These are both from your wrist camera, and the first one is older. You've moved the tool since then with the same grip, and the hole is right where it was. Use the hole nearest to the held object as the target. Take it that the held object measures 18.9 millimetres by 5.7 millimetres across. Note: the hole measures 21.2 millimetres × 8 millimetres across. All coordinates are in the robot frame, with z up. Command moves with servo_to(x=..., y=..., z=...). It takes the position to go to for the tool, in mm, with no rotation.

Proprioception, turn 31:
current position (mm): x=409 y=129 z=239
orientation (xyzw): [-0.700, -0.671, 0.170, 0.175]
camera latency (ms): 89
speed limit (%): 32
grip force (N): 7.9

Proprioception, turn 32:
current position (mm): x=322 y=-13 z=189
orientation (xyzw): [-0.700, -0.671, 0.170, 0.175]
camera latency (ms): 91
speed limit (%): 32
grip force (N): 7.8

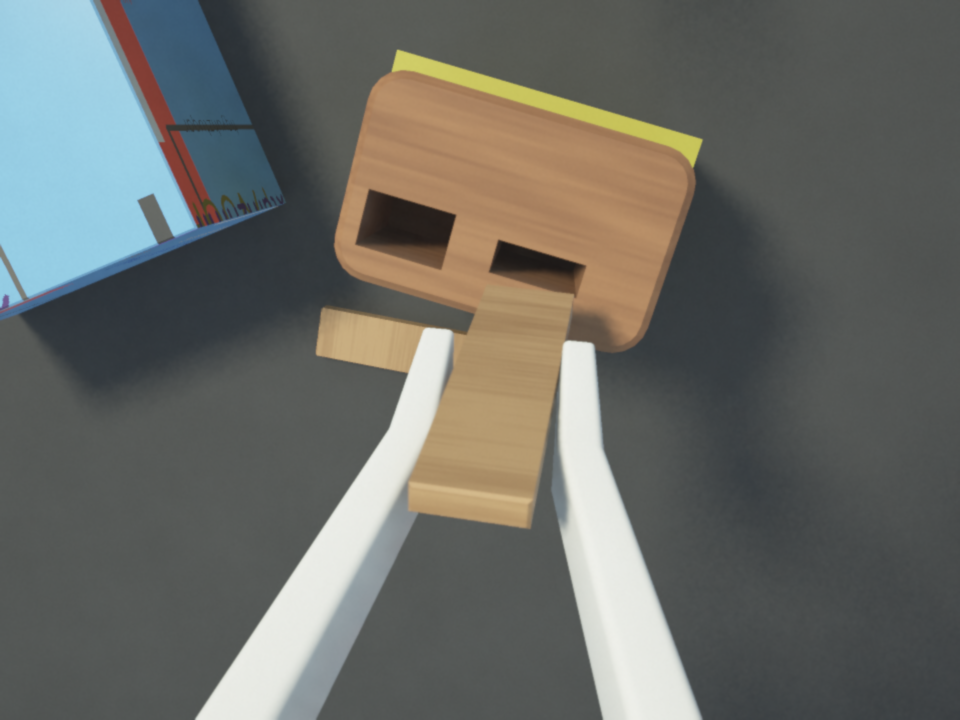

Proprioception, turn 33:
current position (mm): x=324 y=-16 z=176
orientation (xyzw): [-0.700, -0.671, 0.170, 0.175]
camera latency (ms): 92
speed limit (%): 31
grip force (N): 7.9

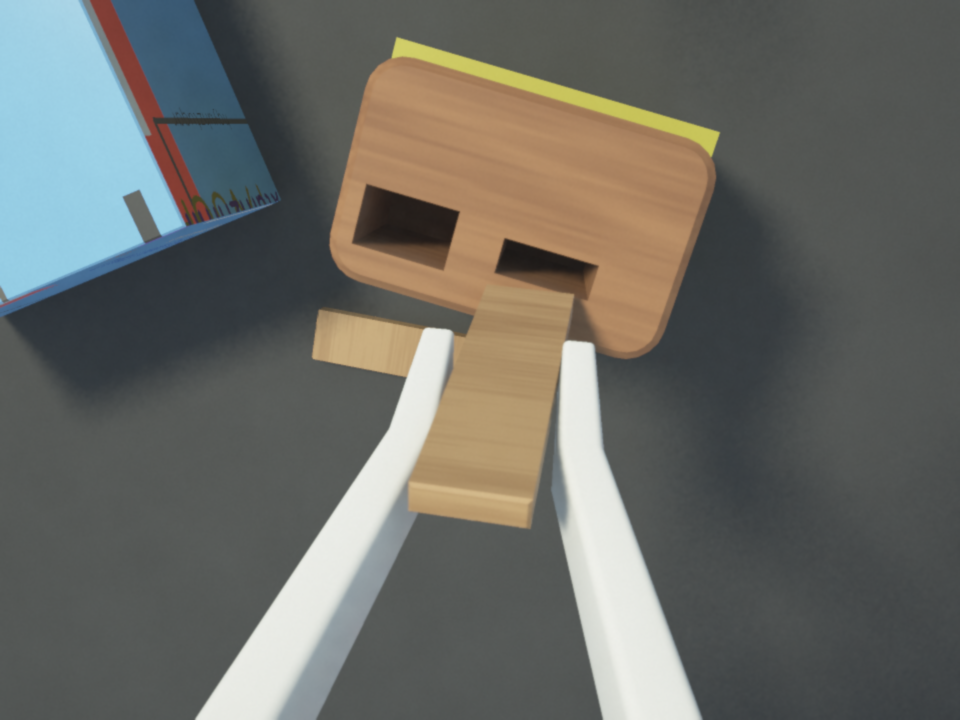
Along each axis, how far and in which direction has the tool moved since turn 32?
x=2 y=-3 z=-13
